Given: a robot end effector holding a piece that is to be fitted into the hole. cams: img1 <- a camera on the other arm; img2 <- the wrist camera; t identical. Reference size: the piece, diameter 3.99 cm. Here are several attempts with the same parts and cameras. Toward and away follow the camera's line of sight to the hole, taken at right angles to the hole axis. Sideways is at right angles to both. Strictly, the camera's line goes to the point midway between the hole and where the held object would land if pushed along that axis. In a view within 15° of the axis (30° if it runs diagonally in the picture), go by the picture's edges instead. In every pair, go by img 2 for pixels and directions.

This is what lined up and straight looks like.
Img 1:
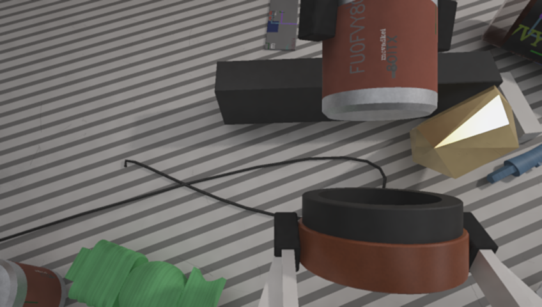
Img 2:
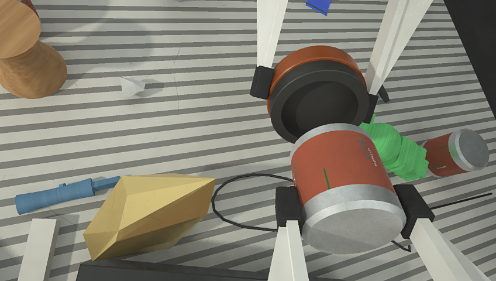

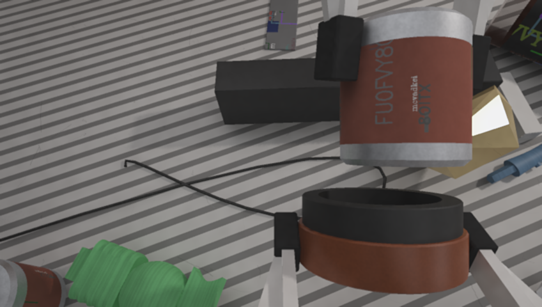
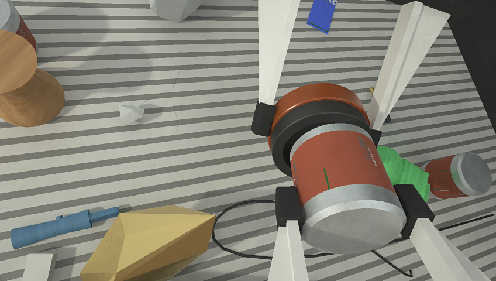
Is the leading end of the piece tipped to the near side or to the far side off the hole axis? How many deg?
0.0°
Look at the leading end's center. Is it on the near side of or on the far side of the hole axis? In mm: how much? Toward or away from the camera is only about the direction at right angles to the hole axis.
Near side, 12.3 mm
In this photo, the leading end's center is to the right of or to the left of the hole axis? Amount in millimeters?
Right, 4.1 mm
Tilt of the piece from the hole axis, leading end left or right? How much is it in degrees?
0.0°
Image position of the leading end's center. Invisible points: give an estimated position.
x=329, y=150
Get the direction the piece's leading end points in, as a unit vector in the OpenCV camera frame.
[-0.01, -0.70, 0.71]

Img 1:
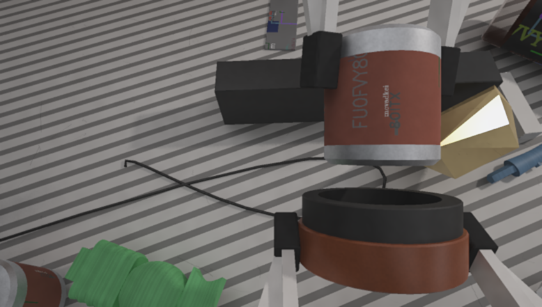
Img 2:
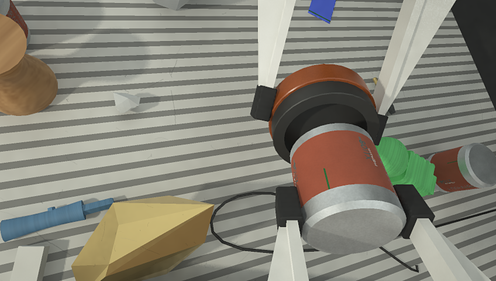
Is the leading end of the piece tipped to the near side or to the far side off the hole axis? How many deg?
Far side, 0.1°
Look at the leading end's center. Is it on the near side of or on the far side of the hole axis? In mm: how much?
Near side, 1.3 mm
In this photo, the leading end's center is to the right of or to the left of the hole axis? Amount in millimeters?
Right, 0.3 mm
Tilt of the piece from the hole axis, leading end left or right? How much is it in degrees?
0.0°
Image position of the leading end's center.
x=329, y=150
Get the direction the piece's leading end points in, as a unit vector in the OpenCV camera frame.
[-0.01, -0.70, 0.71]

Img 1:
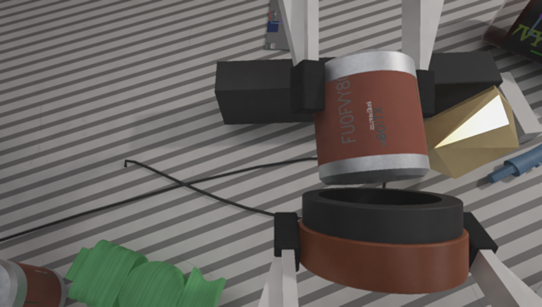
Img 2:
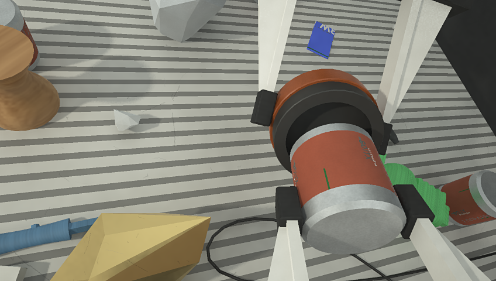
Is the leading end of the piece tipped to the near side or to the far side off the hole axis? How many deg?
Near side, 10.0°
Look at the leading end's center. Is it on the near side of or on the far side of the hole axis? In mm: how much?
Far side, 2.2 mm
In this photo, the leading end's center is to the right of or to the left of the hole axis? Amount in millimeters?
Left, 1.1 mm
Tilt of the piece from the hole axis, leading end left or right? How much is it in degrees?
Right, 4.2°
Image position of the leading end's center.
x=329, y=150
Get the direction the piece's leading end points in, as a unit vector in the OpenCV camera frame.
[-0.01, -0.70, 0.71]
